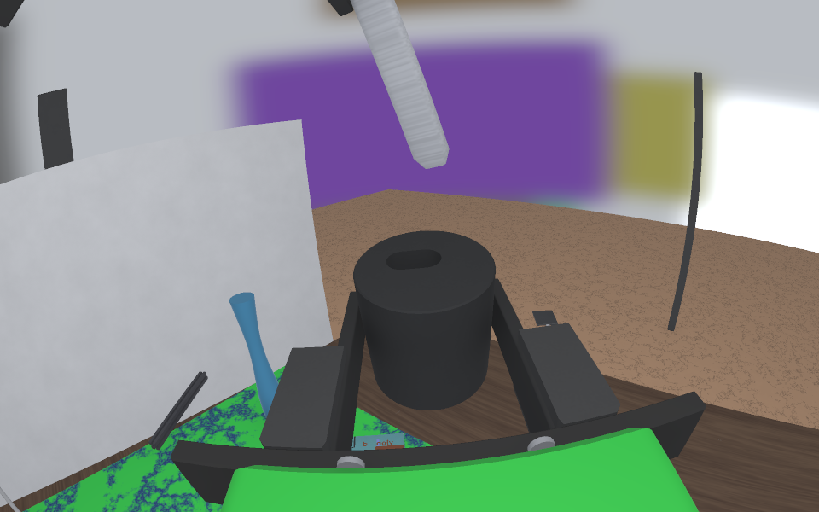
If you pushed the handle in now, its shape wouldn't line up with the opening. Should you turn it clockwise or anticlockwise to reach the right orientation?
Turn it anticlockwise.
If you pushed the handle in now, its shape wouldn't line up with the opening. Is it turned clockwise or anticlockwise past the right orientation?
It's turned clockwise past it.
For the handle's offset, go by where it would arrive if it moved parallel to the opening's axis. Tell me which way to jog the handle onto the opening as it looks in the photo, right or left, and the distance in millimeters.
Left, 8.5 millimeters
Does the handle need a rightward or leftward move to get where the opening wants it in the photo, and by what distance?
Leftward, 8.5 mm
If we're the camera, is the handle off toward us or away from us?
away from us
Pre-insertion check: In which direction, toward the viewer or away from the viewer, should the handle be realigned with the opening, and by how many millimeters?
Toward the viewer, 10.3 mm
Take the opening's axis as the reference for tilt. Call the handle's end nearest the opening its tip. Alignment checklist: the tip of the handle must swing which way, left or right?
left
